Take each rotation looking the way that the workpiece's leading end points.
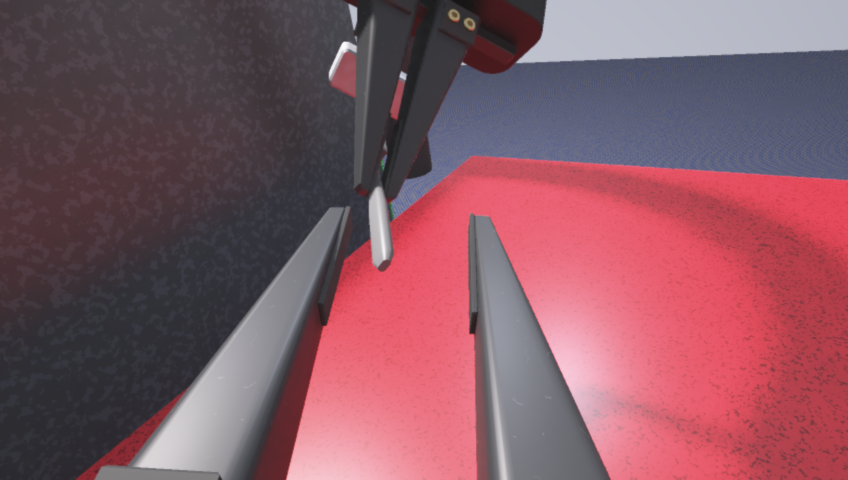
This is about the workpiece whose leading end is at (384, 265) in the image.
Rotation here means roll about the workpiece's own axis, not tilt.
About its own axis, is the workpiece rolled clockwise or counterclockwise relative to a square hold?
counterclockwise
